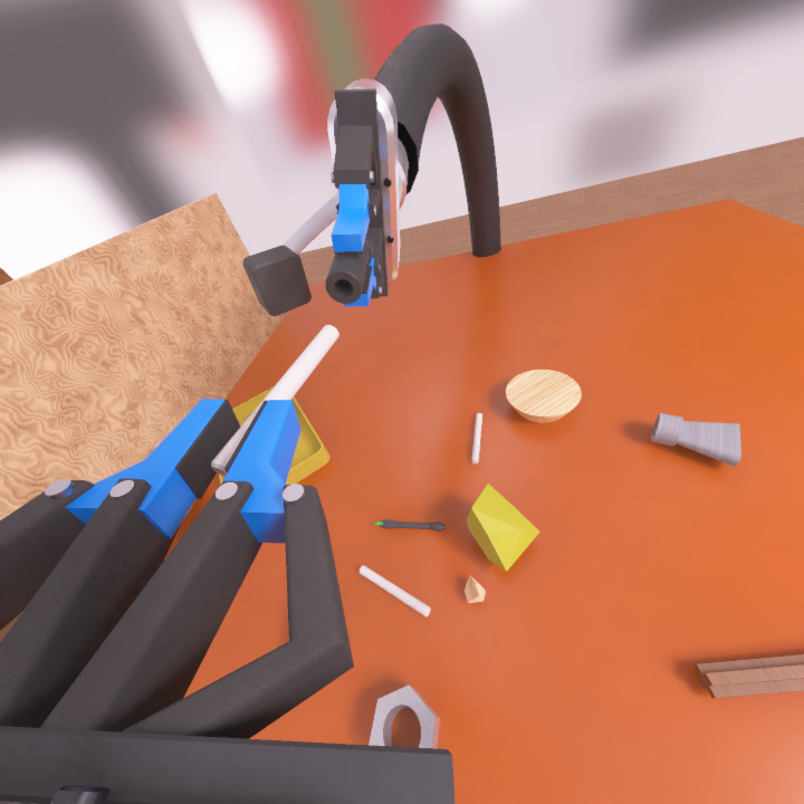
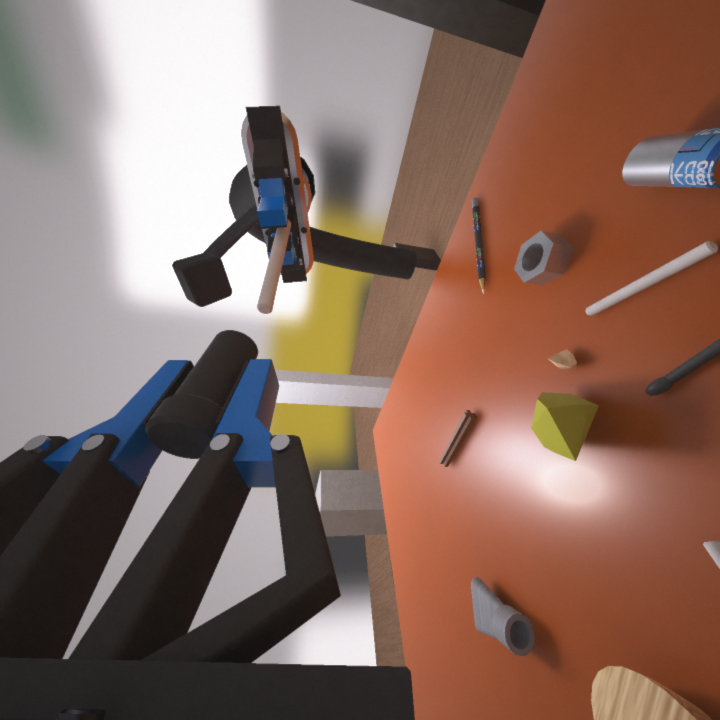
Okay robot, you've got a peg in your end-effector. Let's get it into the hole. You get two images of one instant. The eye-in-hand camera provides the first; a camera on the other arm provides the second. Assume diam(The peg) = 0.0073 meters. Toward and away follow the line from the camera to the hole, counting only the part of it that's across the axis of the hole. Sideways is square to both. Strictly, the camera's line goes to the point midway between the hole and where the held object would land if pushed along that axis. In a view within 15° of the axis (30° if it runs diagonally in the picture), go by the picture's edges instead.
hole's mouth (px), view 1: (343, 288)
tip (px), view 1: (332, 330)
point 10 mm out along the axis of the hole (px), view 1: (340, 300)
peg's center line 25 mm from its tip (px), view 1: (301, 369)
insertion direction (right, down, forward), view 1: [0.03, -0.77, 0.64]
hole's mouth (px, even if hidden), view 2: (236, 347)
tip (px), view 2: (264, 310)
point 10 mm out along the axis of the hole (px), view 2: (244, 333)
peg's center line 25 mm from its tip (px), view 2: (272, 274)
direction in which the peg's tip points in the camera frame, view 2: [0.00, 0.84, -0.54]
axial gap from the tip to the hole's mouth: 26.9 mm
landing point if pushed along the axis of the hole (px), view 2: (245, 344)
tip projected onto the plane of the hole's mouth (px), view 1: (341, 296)
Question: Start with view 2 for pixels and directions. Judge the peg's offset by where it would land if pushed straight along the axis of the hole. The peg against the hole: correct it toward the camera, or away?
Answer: away
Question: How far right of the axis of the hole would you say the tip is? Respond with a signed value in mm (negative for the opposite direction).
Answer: 2.4
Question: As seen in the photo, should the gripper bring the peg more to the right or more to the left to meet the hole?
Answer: It should bring it more to the left.
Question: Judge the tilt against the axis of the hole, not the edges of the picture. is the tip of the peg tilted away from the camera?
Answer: yes
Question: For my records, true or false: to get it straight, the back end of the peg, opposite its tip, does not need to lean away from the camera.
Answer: False
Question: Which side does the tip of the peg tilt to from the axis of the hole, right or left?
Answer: right
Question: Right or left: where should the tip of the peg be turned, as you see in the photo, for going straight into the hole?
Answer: left
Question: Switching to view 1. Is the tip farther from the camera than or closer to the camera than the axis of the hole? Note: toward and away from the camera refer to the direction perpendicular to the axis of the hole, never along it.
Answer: farther
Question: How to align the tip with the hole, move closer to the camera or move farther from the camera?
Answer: closer
